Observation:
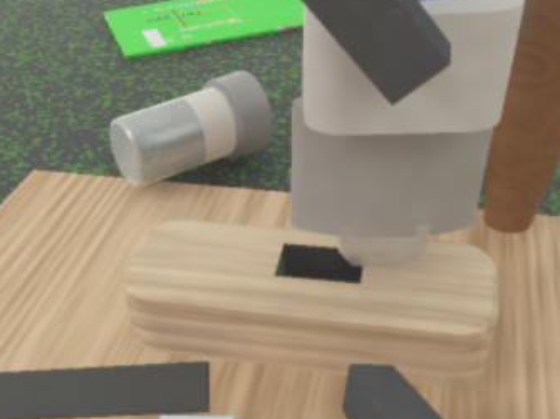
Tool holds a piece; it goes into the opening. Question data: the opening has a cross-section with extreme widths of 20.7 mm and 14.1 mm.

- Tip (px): (377, 256)
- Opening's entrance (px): (320, 262)
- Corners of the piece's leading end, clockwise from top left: (349, 246), (401, 246), (406, 265), (352, 266)
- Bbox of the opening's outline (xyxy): [273, 243, 365, 284]
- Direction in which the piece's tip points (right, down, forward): [0.07, 0.78, 0.62]
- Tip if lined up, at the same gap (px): (320, 258)
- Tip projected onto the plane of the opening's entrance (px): (376, 260)
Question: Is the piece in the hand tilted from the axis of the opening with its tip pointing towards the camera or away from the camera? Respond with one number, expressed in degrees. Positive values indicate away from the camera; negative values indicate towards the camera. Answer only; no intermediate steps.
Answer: -2
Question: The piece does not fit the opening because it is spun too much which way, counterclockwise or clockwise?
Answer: counterclockwise
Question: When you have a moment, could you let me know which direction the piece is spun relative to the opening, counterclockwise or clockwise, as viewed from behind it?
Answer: Counterclockwise
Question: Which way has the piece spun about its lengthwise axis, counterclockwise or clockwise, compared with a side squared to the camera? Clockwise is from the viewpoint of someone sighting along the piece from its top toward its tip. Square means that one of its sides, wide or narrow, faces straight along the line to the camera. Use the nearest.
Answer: Counterclockwise
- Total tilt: 2°
